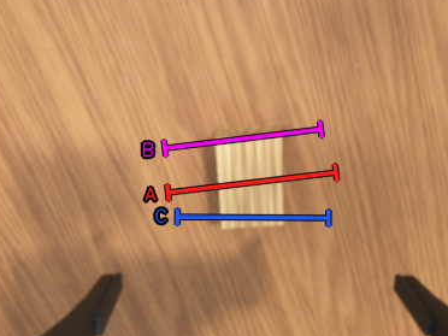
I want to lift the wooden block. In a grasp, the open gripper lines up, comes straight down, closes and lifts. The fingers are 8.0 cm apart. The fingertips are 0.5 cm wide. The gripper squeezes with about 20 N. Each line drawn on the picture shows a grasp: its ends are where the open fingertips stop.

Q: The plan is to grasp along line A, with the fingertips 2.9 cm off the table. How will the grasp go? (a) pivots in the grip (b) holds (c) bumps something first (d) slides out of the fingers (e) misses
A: e
